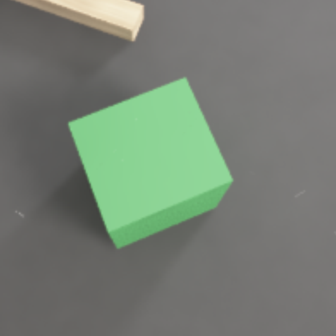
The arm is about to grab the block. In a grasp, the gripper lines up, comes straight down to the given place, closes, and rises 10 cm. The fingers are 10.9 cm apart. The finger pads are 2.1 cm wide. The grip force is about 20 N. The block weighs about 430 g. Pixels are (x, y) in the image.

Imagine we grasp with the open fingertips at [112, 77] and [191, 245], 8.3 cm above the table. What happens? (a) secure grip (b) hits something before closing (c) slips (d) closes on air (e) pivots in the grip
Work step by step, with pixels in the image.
Way in: clear.
The fingers overlap it by 1.7 cm from their tips.
Width at the pads: 6.5 cm
Once gripped, the pads press on it head-on.
Weight: about 430 g
Center of mass: [149, 169], 0.2 cm horizontally from the middle of where it's gripped
The pads can hold that.
Answer: a
